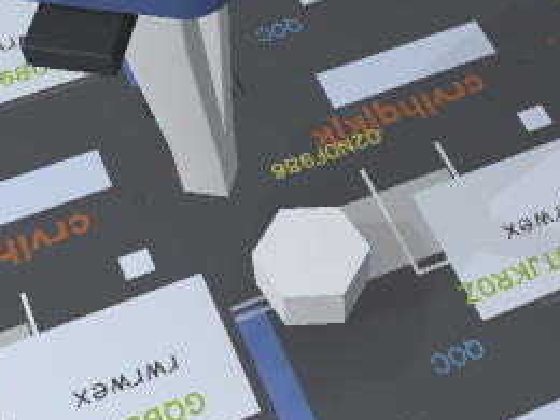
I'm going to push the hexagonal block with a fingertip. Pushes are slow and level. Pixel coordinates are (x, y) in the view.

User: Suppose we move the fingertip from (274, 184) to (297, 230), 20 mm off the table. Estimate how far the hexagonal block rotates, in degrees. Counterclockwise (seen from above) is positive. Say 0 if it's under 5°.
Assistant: 0
